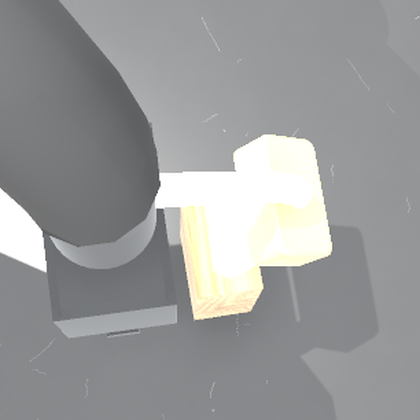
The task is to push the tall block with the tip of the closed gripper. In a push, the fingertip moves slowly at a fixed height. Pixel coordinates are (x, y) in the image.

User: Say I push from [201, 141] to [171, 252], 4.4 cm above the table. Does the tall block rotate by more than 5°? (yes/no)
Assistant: yes
